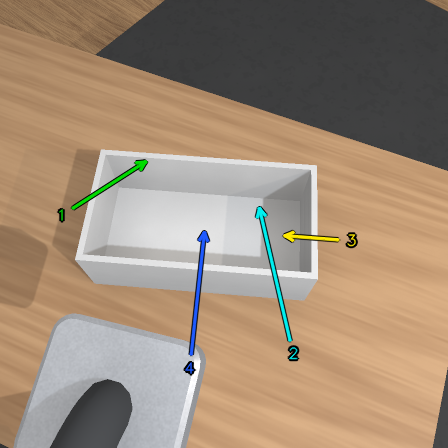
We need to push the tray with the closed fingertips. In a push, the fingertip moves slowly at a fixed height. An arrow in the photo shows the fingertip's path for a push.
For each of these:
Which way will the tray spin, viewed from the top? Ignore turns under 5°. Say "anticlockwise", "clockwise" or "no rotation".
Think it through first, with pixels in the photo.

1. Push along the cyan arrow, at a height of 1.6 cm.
Center of mass: [203, 229]
Path: [290, 340] to [259, 208]
Looking along the push, its line passes 4.3 cm right of the center of mass.
Pushing on the right turns it counterclockwise.
Answer: anticlockwise
